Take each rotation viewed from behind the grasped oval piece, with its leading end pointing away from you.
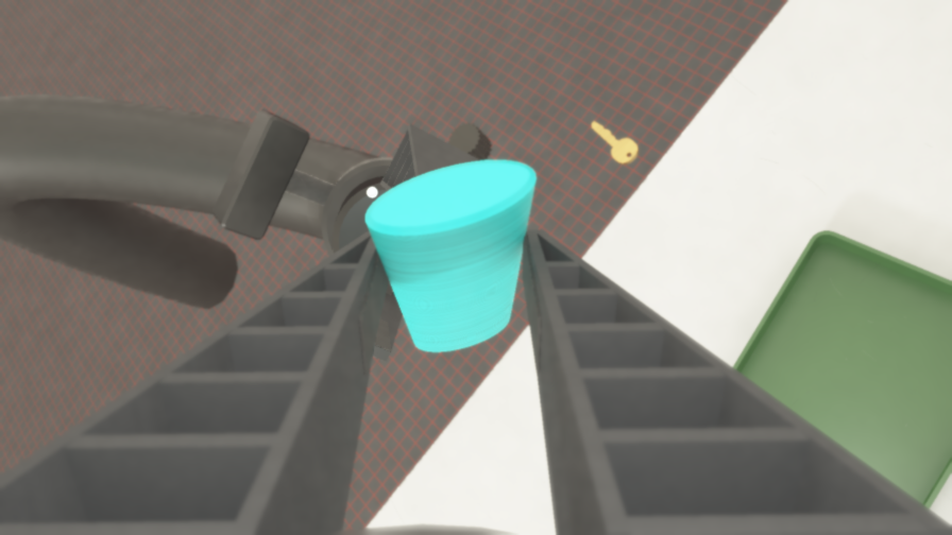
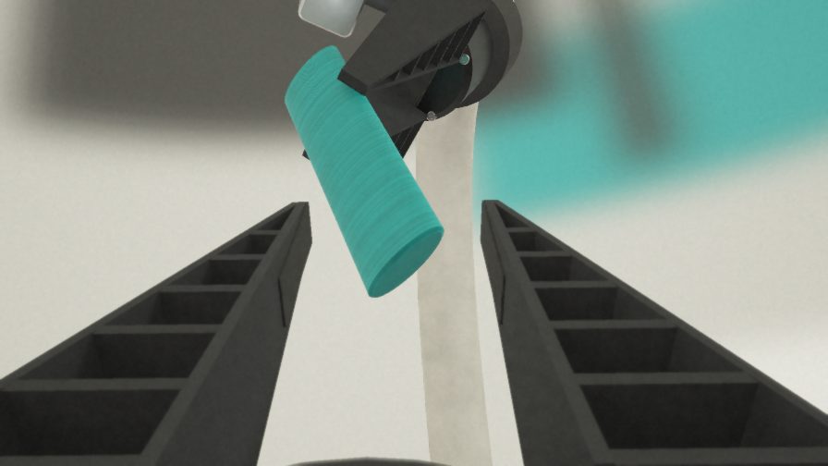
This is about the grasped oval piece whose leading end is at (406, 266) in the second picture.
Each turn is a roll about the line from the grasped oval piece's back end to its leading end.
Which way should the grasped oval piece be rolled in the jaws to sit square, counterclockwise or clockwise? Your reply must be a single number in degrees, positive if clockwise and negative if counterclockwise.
16

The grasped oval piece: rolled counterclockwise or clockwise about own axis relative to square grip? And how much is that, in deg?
Counterclockwise, 16°
